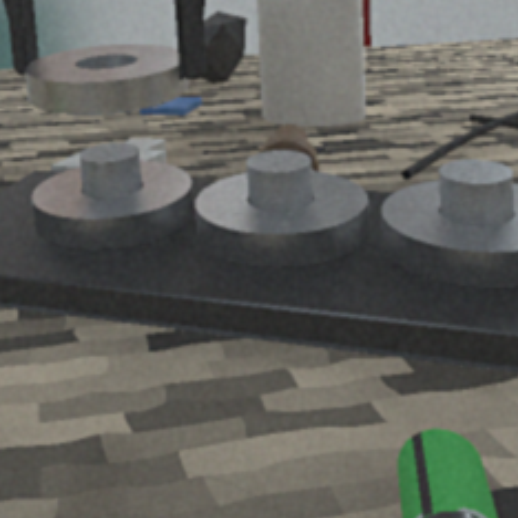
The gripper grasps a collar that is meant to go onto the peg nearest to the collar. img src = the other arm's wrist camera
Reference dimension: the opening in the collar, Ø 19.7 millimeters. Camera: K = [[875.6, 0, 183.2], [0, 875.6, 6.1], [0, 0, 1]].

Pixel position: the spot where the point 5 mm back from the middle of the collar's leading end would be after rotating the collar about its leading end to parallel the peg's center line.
(107,76)
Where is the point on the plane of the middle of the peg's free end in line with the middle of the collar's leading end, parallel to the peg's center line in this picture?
(113,148)
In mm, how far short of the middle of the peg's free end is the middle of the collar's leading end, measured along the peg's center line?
18.7 mm
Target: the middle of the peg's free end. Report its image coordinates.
(109,152)
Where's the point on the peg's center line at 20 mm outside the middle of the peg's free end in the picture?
(103,90)
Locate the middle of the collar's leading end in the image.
(108,91)
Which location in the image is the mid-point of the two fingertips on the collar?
(107,76)
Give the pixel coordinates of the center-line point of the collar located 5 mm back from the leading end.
(107,76)
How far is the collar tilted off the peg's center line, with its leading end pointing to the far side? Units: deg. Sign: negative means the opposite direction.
+1
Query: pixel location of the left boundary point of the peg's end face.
(79,155)
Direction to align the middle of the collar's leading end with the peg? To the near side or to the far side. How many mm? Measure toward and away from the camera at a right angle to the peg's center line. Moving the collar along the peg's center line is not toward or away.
Can't tell exactly from this view: somewhere between 8.0 mm to the near side and 2.0 mm to the far side. I'd look again from closer, or from another side.
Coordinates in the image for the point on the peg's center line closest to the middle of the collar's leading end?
(104,94)
